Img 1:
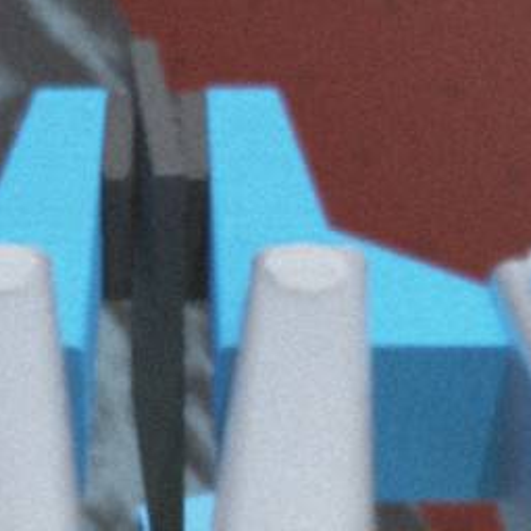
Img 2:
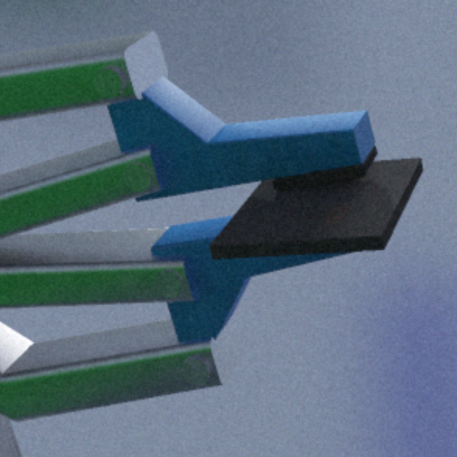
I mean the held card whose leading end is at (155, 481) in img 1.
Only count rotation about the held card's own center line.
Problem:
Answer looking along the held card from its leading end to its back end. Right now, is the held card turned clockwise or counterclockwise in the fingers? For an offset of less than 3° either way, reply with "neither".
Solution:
clockwise
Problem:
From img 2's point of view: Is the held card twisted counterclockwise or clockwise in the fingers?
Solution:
clockwise
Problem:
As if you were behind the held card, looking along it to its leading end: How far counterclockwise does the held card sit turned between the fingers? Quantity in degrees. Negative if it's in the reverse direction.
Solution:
5
